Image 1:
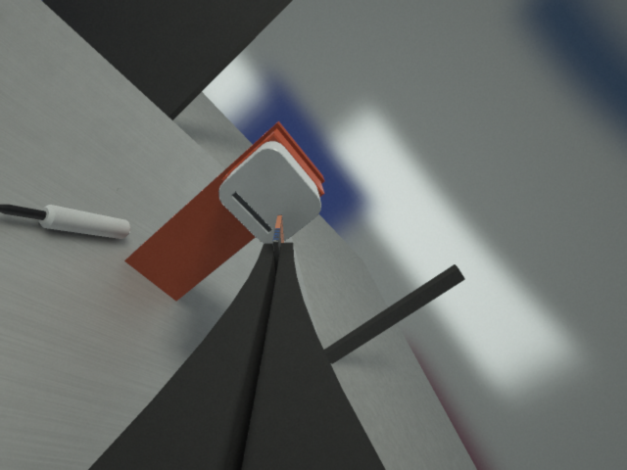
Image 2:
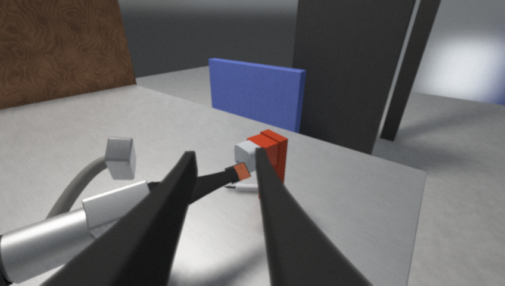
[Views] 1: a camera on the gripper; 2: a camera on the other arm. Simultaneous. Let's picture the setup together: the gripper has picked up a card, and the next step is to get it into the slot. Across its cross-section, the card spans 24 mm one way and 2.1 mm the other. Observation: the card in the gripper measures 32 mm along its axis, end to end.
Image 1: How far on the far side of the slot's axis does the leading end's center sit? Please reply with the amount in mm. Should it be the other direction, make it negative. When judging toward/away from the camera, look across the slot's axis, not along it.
8.6

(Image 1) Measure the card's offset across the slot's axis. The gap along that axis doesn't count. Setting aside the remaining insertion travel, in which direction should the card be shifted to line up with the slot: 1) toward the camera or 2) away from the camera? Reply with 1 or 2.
1

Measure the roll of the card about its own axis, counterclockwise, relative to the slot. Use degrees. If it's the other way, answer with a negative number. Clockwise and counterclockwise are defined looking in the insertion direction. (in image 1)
-37

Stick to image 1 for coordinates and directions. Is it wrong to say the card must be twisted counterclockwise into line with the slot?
No
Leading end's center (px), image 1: (281, 238)
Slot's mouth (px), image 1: (252, 213)
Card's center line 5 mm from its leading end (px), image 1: (281, 242)
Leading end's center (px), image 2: (247, 169)
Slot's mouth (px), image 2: (241, 164)
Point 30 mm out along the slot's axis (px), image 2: (224, 171)
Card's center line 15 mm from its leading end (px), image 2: (238, 172)
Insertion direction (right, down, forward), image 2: [0.78, -0.28, 0.55]
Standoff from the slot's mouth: 2.6 mm
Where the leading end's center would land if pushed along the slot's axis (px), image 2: (248, 168)
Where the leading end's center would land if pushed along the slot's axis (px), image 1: (281, 236)
